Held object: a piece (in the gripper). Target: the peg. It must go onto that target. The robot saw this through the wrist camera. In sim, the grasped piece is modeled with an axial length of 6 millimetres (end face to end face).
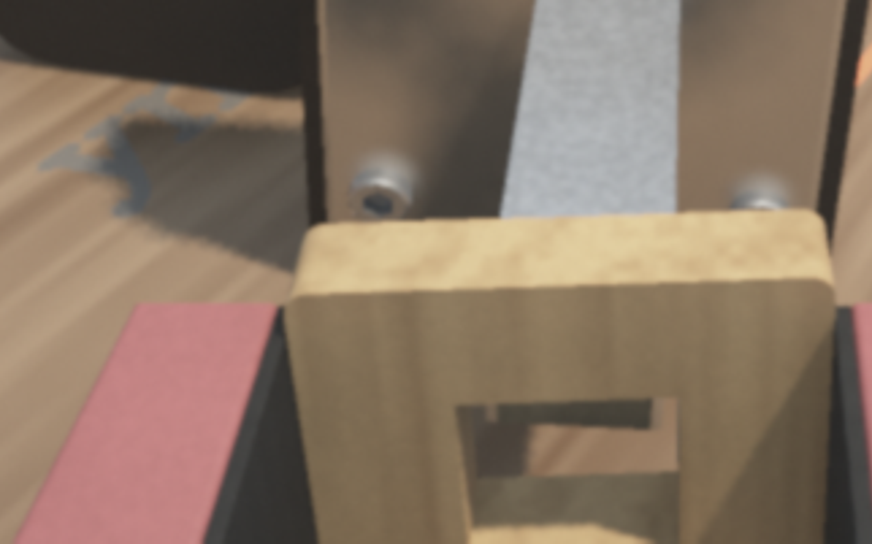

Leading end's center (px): (574,402)
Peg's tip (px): (576,372)
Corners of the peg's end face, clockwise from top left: (499,310), (659,319), (650,430), (496,422)
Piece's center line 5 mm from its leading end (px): (571,469)
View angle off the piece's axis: 49°
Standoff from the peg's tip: 0.003 m
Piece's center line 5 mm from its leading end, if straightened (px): (568,470)
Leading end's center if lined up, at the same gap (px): (573,405)
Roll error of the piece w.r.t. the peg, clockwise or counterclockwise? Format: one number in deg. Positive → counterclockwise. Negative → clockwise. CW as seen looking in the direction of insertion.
4
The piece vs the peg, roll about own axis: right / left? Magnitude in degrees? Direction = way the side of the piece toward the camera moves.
4° left
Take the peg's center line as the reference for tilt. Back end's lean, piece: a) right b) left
a
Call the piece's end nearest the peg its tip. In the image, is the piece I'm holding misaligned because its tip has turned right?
No
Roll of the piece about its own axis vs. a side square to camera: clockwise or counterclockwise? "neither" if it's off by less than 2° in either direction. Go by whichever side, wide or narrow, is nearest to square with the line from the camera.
Counterclockwise
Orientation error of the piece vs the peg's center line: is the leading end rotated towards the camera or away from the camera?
Away
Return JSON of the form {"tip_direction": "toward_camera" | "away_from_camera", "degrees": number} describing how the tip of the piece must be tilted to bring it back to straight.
{"tip_direction": "toward_camera", "degrees": 2}
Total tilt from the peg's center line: 3°
